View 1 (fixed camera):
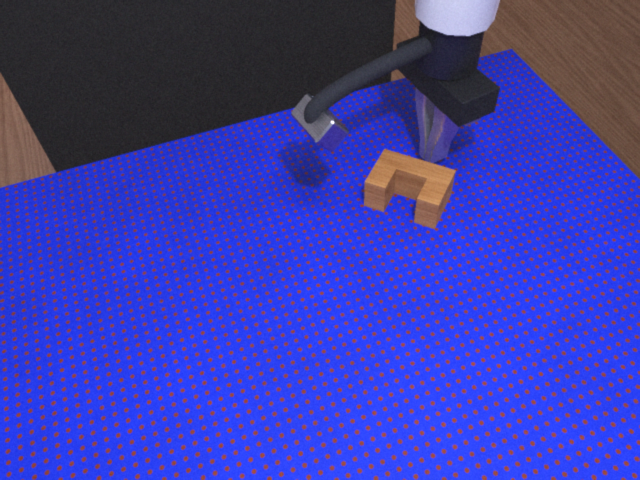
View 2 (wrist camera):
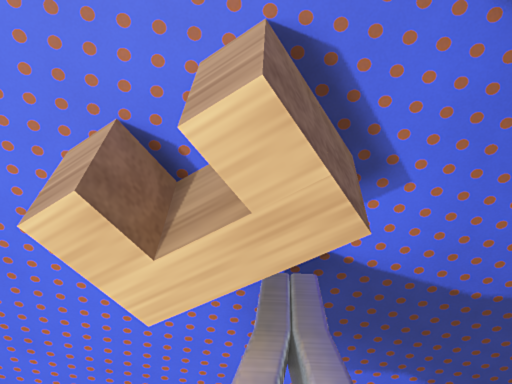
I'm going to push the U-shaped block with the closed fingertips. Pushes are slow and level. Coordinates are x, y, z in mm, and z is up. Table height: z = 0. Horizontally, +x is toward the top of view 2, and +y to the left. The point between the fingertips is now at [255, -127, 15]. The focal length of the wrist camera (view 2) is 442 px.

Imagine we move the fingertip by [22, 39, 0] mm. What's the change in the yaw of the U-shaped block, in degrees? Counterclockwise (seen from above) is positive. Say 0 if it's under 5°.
-28
